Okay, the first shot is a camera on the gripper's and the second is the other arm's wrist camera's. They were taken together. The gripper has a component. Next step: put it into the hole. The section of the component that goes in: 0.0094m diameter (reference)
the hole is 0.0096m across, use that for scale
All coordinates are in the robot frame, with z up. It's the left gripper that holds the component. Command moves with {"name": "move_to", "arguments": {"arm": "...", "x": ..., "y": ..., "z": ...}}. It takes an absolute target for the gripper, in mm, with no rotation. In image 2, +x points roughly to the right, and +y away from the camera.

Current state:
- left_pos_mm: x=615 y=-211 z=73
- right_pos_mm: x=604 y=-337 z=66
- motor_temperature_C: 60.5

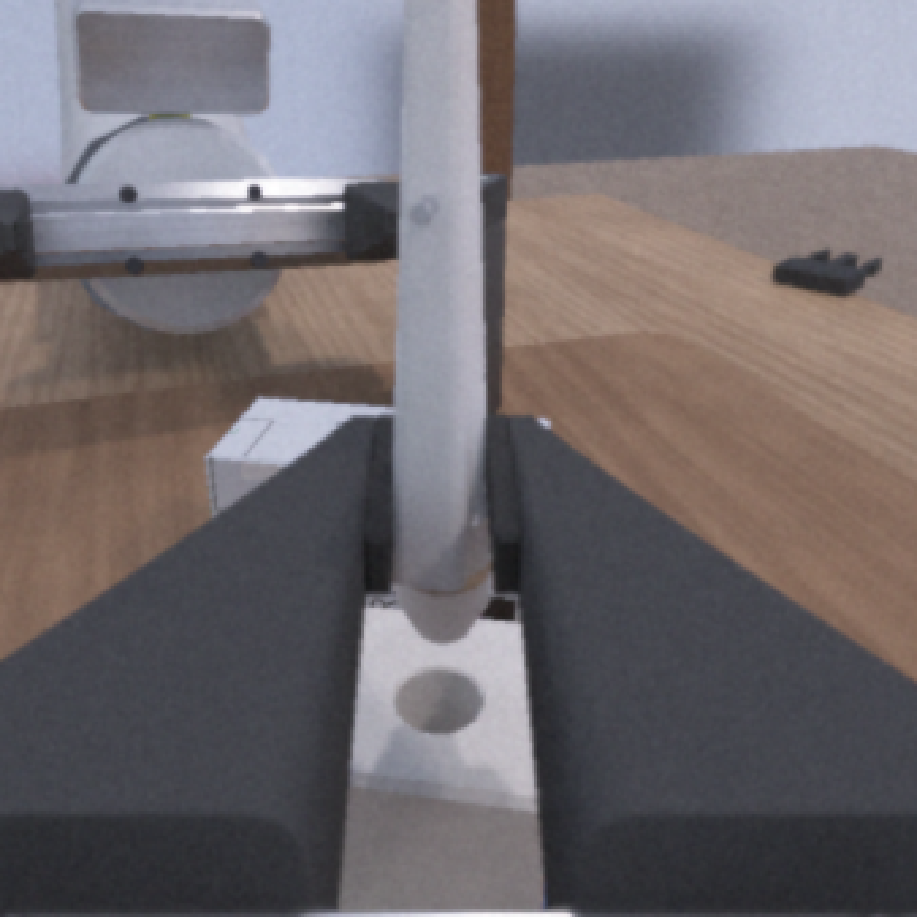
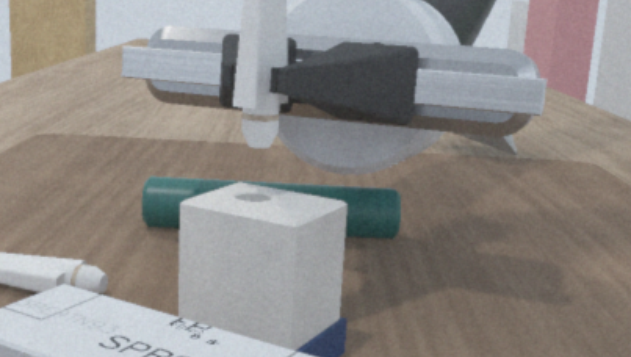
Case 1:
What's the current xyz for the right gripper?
x=604 y=-337 z=66
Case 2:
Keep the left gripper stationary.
{"name": "move_to", "arguments": {"arm": "left", "x": 615, "y": -211, "z": 73}}
